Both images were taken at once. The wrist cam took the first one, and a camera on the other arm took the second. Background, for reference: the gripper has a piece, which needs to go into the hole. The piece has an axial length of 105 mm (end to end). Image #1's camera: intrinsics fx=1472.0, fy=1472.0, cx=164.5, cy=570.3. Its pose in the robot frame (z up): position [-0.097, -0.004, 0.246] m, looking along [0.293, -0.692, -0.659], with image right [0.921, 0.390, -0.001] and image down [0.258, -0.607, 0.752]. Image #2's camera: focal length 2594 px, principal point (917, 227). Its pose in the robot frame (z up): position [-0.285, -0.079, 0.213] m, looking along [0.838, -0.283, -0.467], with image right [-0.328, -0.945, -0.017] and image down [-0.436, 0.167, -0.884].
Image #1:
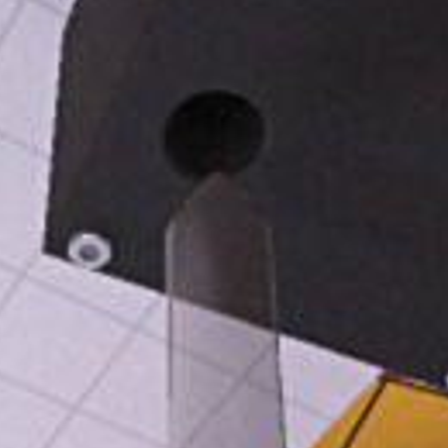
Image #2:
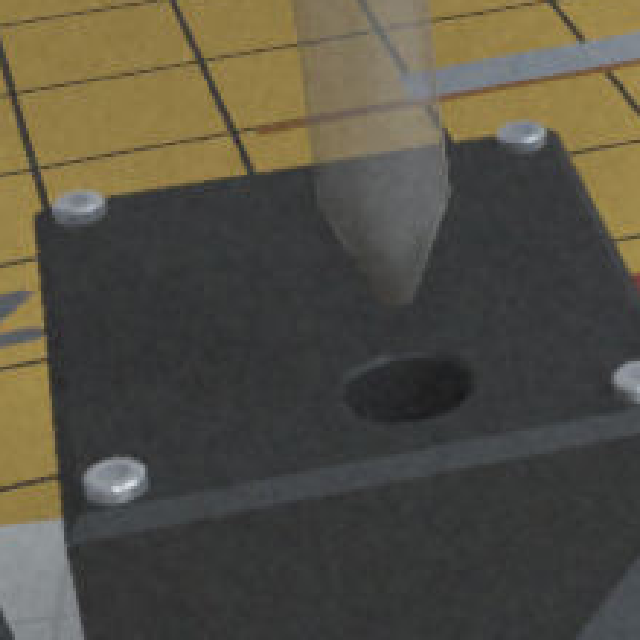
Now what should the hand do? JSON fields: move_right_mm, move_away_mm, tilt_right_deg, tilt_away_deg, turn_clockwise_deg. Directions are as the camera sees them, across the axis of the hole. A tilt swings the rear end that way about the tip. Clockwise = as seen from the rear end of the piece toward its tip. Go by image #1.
{"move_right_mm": 0.0, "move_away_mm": 0.0, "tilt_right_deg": 0, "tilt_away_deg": 0, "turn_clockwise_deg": 0}
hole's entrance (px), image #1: (215, 138)
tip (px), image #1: (217, 183)
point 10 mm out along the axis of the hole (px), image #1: (217, 181)
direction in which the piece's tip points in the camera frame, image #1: [0.00, -0.75, 0.66]
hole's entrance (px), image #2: (407, 385)
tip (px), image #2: (397, 298)
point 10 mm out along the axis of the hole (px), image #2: (397, 301)
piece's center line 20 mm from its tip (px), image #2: (375, 122)
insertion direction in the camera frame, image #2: [0.02, 0.88, 0.47]
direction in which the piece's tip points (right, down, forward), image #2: [0.01, 0.88, 0.47]
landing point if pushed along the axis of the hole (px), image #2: (408, 385)
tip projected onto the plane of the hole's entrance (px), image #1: (215, 138)
